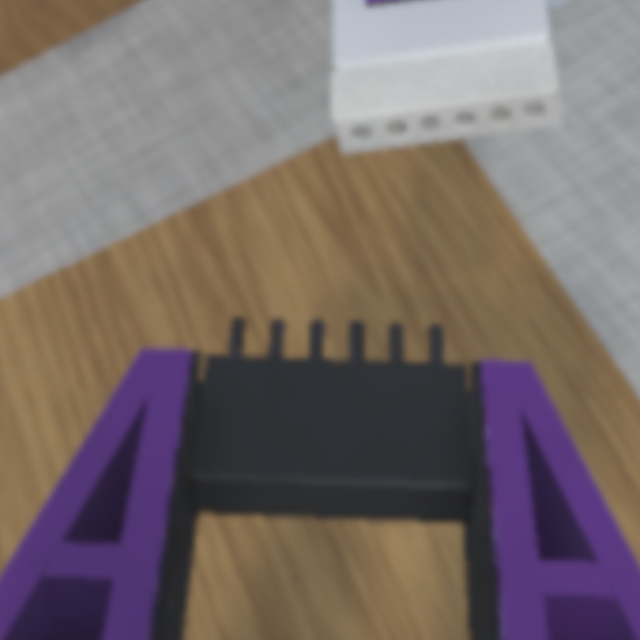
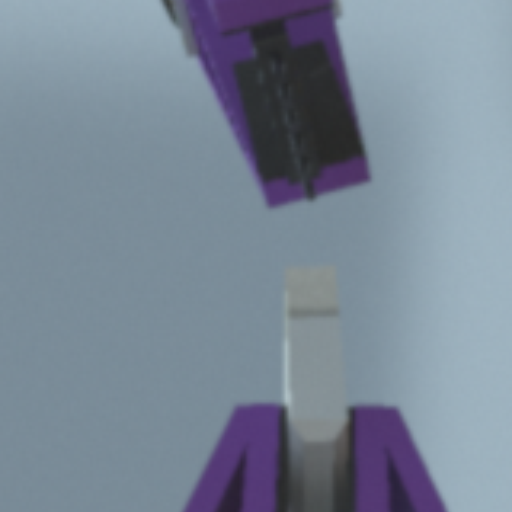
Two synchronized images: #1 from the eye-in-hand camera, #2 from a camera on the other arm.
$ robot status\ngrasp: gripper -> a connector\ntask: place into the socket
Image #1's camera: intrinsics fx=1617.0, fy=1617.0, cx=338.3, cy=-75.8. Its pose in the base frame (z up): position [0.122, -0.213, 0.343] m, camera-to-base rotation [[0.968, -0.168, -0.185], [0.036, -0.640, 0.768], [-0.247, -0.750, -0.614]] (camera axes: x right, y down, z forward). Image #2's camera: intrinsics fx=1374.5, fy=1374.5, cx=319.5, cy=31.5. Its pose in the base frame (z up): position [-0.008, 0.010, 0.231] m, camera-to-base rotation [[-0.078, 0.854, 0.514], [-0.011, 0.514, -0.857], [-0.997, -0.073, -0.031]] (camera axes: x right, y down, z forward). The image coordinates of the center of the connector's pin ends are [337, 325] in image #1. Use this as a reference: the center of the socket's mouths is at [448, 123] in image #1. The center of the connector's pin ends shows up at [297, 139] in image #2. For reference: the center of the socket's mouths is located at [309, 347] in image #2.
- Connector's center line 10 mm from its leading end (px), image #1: [334, 408]
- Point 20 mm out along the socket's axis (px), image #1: [460, 276]
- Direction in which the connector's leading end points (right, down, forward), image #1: [0.02, -0.48, 0.88]
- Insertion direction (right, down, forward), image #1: [0.00, -0.59, 0.81]
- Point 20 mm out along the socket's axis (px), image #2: [303, 236]
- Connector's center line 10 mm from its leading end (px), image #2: [284, 98]
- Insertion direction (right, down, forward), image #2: [0.04, 0.48, -0.88]
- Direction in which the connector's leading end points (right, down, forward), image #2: [0.18, 0.47, -0.87]
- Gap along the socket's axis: 24.5 mm
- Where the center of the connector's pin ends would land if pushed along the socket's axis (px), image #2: [303, 266]
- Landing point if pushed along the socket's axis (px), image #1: [337, 133]
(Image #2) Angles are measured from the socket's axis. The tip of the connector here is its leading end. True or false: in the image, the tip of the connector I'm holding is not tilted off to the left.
True
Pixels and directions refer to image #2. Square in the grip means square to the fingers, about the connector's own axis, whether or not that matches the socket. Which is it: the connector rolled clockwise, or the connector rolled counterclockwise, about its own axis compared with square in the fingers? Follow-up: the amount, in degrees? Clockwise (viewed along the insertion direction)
0 deg
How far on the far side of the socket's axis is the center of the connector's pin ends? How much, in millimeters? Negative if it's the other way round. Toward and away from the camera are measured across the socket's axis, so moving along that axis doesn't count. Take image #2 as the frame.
-11.2
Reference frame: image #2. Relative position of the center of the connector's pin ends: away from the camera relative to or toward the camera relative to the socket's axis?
Toward
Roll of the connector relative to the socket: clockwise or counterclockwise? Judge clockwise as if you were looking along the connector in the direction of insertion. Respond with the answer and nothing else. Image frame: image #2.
Clockwise
